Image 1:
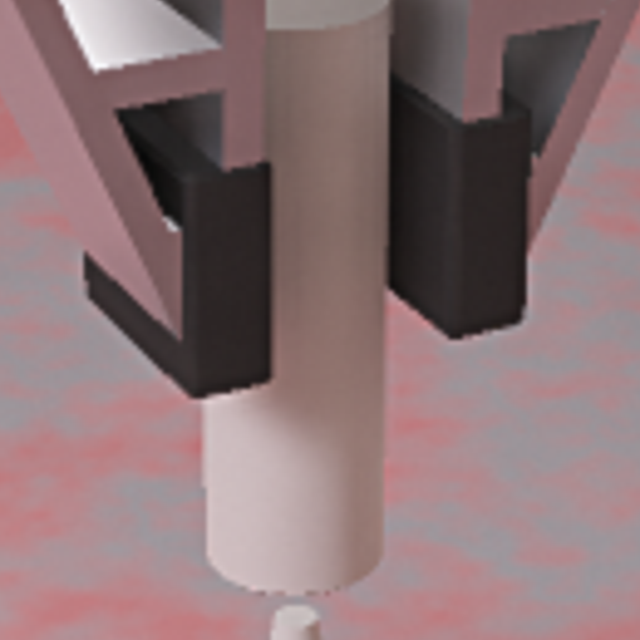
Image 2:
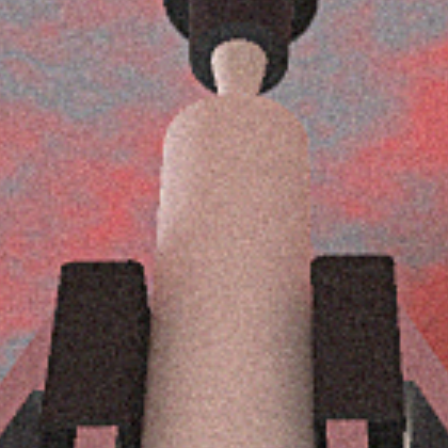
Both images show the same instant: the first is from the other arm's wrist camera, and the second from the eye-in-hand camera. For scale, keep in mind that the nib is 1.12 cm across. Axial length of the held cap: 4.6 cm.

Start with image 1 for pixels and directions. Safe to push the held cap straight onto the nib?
Yes. It's lined up and straight, so slide it straight on.
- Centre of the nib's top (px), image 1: (295, 616)
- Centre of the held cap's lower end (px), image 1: (295, 551)
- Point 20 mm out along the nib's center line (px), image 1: (294, 391)
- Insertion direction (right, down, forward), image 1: [-0.02, 0.86, 0.51]
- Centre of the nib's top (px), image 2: (237, 104)
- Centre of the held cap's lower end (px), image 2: (236, 145)
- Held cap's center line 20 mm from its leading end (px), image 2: (232, 303)
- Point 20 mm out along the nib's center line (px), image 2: (233, 253)
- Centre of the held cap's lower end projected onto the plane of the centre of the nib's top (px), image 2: (237, 104)
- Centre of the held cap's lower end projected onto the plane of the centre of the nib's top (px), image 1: (295, 616)

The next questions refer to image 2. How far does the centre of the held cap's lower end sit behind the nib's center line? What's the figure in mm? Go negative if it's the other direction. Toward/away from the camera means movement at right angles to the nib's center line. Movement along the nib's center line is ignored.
0.0

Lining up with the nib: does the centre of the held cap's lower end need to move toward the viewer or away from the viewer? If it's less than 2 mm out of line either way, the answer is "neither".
neither
